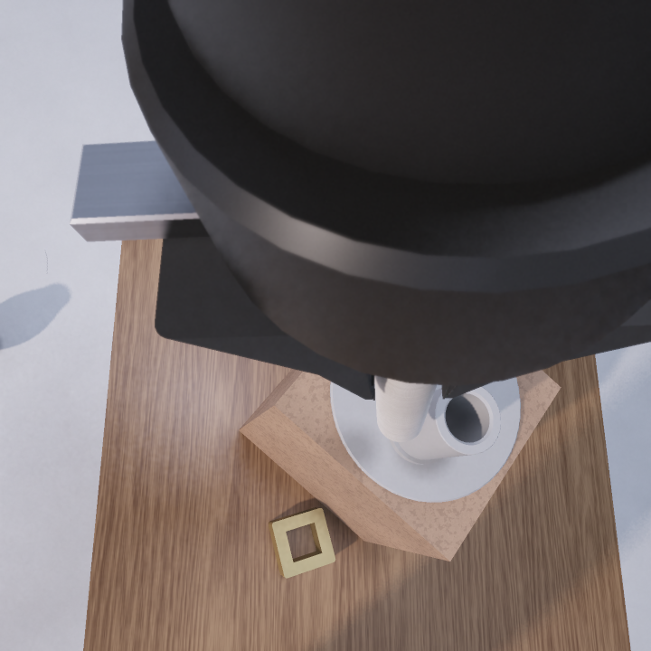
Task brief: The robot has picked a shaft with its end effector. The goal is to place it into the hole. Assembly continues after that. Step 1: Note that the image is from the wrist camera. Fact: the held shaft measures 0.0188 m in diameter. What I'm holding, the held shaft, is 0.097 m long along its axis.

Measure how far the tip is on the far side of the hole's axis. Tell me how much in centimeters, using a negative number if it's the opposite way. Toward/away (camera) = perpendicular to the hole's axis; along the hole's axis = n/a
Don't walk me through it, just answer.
-3.3
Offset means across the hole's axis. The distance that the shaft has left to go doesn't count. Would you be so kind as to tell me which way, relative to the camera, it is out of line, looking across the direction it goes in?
Toward the camera
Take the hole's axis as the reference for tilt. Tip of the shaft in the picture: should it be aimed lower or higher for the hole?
higher
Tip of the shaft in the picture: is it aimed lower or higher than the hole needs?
lower
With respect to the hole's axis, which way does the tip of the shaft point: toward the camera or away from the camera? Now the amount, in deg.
Away, 19 deg
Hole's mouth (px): [469, 417]
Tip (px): [400, 418]
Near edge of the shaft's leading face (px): [378, 425]
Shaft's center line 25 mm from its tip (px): [402, 405]
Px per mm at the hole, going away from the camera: 2.1
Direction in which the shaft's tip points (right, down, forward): [0.09, 0.33, 0.94]
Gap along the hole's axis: 0.5 cm
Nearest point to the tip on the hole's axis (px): [475, 416]
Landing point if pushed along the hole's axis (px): [395, 420]
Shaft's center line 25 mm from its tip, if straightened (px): [426, 411]
